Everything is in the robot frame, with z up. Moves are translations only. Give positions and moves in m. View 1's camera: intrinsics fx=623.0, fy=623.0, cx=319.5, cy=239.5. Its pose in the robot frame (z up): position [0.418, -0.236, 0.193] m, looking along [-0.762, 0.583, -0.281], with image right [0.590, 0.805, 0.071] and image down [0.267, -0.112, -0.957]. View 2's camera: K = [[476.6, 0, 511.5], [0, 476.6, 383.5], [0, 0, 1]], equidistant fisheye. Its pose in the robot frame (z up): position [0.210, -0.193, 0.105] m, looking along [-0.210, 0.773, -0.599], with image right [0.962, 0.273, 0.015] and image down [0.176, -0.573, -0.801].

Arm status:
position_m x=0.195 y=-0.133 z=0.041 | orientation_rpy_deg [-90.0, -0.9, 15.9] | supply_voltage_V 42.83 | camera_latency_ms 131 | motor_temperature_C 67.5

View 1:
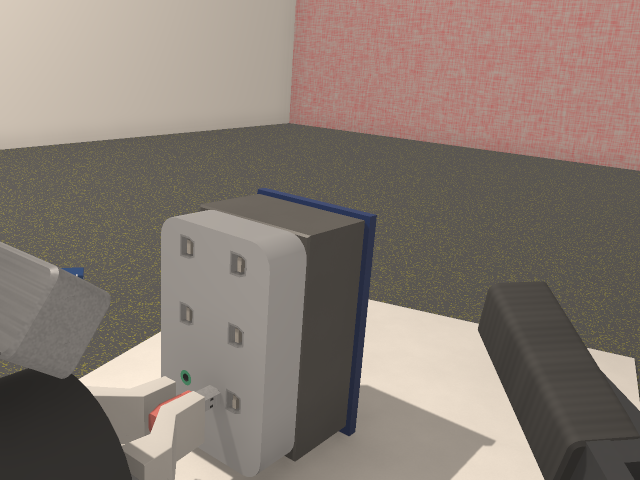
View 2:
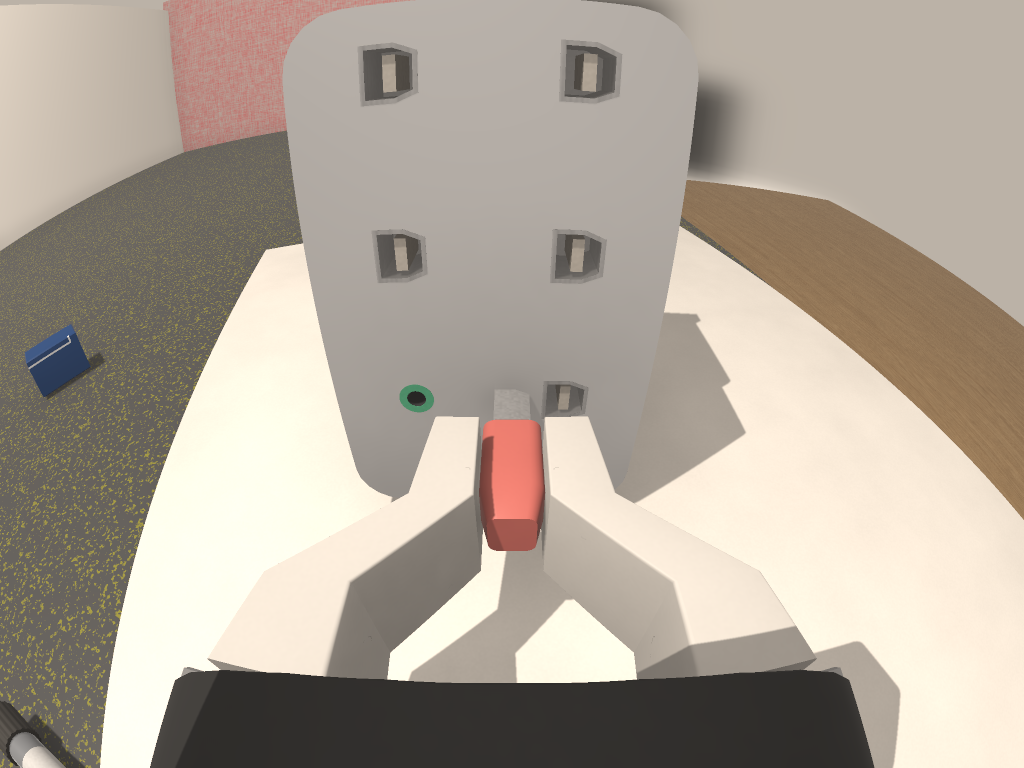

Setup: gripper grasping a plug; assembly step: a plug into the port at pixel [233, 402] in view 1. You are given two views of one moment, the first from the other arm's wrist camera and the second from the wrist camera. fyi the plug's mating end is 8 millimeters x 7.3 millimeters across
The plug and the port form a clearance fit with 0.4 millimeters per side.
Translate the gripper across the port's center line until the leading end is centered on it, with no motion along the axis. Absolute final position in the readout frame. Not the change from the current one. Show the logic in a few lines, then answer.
Now at x=0.195 y=-0.133 z=0.041
Move by x=0.011 y=0.003 z=0.001
x: 0.195 + 0.011 = 0.206
y: -0.133 + 0.003 = -0.130
z: 0.041 + 0.001 = 0.042
Answer: x=0.206 y=-0.130 z=0.042
